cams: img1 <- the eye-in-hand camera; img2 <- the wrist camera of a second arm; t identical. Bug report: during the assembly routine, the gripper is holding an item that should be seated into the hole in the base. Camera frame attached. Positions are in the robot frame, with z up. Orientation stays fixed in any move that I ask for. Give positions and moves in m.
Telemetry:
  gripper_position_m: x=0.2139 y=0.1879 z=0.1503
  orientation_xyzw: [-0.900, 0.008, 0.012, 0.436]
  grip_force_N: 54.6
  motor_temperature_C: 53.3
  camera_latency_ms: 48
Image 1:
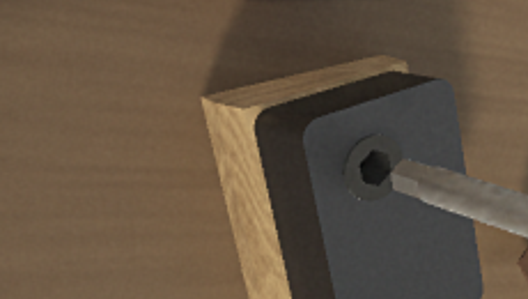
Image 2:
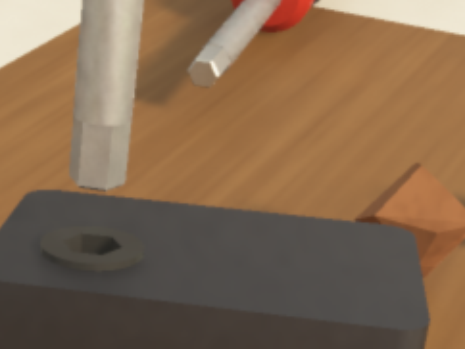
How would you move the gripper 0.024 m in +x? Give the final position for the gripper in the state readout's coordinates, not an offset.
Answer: x=0.2379 y=0.1879 z=0.1503
